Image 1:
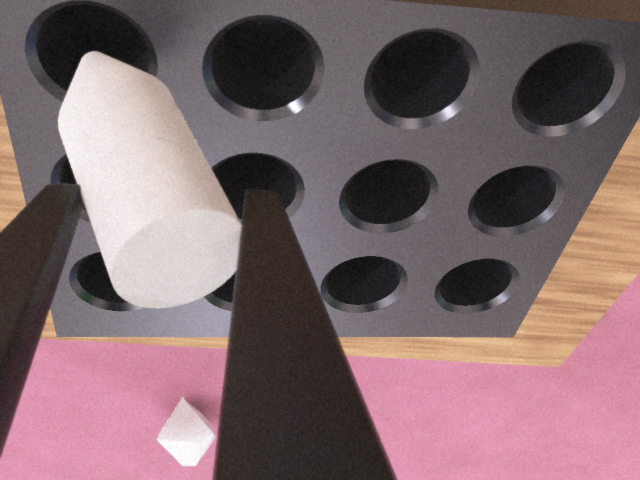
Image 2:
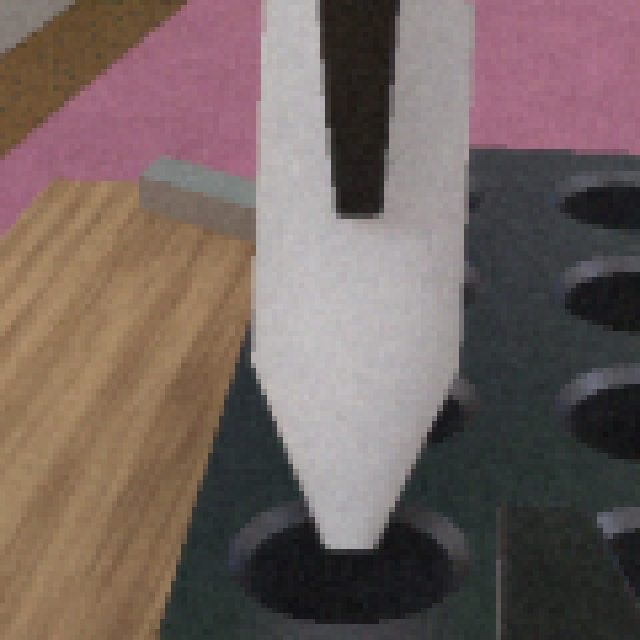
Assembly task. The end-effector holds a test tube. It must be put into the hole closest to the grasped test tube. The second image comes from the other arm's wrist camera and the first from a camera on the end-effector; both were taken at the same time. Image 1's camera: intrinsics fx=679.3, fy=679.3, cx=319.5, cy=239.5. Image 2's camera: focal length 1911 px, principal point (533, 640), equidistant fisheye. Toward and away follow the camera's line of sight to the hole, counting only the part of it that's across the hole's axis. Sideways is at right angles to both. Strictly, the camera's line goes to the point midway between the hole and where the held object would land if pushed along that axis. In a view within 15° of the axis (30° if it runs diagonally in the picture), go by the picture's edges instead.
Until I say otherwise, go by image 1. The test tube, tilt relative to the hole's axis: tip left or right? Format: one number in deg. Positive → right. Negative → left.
-19.5

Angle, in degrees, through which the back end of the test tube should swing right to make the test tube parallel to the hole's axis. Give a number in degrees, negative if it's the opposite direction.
-19.5

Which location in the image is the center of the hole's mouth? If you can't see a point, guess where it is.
(92, 60)

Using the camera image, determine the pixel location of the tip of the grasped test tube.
(94, 63)

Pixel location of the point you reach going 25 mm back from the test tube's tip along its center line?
(122, 127)

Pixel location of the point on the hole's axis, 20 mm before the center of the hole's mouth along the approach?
(80, 111)

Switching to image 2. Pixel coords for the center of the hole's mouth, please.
(349, 555)

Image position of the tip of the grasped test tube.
(349, 545)

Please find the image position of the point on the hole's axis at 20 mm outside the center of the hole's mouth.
(348, 407)

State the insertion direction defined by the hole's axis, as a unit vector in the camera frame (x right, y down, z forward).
[-0.04, 0.82, 0.57]

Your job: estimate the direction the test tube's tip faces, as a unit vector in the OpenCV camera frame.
[-0.05, 0.97, 0.25]

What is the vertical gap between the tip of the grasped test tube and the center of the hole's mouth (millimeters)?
1.2

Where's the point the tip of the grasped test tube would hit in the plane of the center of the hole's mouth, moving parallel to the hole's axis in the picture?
(349, 553)

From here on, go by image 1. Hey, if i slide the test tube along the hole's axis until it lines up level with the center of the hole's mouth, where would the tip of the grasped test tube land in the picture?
(94, 60)
